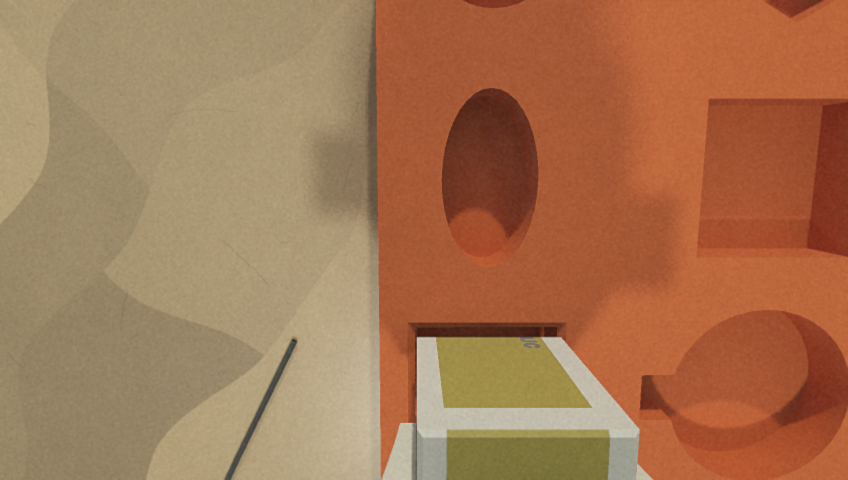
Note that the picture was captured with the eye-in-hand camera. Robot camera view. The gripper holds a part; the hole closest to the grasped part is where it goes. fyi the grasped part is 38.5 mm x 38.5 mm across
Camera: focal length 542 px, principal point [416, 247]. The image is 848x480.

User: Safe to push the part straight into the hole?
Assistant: Yes. It's lined up and straight, so push it straight in.
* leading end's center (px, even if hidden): [487, 404]
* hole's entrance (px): [485, 397]
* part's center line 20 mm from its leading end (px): [498, 440]
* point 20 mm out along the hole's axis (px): [496, 431]
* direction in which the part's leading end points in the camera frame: [0.00, -0.15, 0.99]
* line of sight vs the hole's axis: 25 deg
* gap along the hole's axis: 5.3 mm
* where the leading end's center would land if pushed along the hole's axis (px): [484, 396]
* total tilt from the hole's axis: 0 deg
